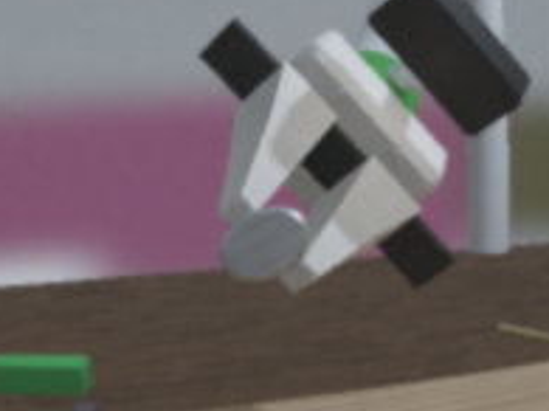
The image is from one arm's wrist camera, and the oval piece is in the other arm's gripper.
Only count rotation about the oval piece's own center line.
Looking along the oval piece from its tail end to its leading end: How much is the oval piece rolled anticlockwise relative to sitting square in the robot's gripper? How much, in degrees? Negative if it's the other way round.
15
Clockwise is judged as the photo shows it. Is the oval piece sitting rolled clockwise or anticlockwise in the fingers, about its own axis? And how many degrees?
15° clockwise
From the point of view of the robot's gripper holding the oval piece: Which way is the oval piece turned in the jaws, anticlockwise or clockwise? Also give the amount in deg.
15° anticlockwise
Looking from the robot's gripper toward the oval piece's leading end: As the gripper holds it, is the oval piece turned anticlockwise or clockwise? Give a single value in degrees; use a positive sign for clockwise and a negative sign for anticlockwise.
-15
